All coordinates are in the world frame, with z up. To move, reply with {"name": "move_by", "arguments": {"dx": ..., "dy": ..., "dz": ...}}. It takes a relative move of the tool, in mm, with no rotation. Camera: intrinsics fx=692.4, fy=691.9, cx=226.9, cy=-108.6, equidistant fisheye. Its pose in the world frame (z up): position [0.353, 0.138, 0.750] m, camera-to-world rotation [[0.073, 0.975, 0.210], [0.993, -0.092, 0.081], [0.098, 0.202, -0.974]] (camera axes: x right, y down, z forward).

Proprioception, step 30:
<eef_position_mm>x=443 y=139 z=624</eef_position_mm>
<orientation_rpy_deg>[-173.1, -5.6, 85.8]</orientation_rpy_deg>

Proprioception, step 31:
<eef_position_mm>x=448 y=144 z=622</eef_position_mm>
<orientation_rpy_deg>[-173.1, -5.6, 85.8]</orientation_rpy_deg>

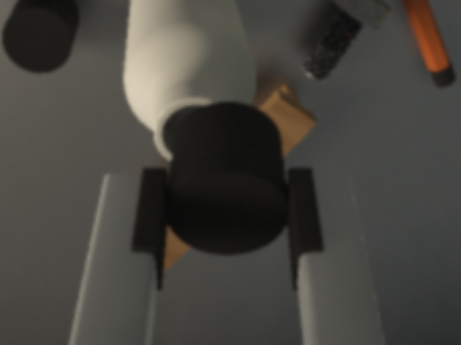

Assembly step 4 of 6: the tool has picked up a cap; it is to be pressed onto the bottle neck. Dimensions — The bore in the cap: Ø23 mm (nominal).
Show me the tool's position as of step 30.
x=443 y=139 z=624

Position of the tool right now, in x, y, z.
x=448 y=144 z=622

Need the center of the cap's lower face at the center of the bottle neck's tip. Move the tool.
{"name": "move_by", "arguments": {"dx": -1, "dy": -7, "dz": -5}}
